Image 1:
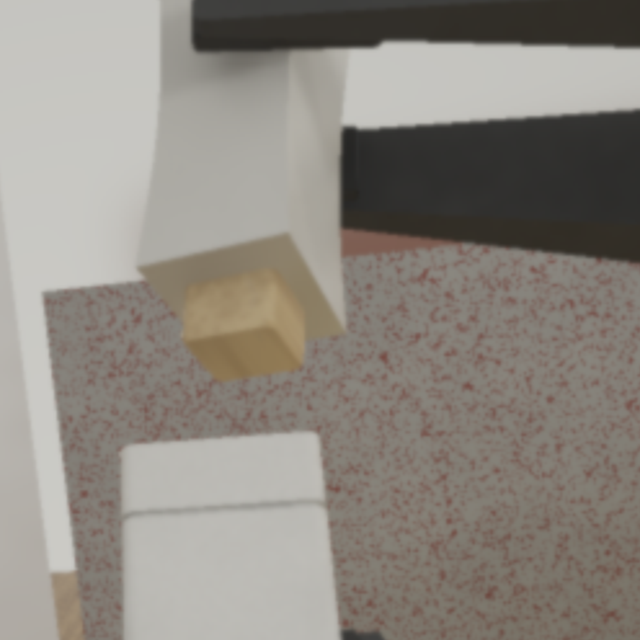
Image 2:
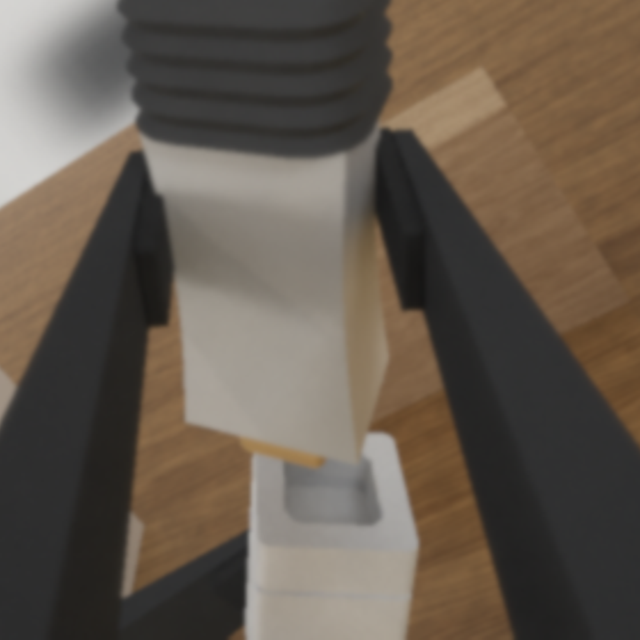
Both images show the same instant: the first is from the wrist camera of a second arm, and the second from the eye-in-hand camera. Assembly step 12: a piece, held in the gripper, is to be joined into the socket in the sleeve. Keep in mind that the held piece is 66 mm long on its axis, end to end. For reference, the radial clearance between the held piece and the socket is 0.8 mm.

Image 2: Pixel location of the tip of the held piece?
(293, 427)
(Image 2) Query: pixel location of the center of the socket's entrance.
(330, 485)
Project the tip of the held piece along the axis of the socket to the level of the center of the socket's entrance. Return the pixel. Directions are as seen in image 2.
(288, 503)
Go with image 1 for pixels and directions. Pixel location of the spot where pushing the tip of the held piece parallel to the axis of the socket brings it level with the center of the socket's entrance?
(251, 456)
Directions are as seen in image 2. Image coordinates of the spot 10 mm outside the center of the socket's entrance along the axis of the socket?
(335, 430)
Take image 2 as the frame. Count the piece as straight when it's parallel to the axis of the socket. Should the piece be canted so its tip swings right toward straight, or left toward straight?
Left
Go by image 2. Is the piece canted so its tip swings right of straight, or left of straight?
Right
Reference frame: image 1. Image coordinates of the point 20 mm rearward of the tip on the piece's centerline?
(249, 207)
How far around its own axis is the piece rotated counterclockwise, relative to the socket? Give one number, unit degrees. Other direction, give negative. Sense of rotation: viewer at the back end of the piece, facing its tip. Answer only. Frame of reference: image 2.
-21
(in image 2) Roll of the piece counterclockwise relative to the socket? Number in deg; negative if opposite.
-21
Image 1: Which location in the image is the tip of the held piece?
(243, 355)
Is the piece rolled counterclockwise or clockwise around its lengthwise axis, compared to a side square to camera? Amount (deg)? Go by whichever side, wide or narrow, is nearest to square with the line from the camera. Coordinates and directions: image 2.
21° clockwise
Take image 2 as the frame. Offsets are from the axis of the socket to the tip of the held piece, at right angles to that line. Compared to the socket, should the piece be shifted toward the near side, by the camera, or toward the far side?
Toward the far side, 4.4 mm.
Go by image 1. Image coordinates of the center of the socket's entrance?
(221, 484)
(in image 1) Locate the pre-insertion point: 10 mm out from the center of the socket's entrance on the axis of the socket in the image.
(216, 411)
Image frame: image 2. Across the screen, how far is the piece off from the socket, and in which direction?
5.8 mm to the left
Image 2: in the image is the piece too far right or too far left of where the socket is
too far left
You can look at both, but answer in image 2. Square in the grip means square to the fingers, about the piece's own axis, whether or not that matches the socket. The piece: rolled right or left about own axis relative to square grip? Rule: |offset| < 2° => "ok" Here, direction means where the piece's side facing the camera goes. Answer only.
Left
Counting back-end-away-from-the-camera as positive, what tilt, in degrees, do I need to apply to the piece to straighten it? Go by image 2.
7 degrees
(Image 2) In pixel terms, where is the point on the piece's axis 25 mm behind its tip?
(280, 281)
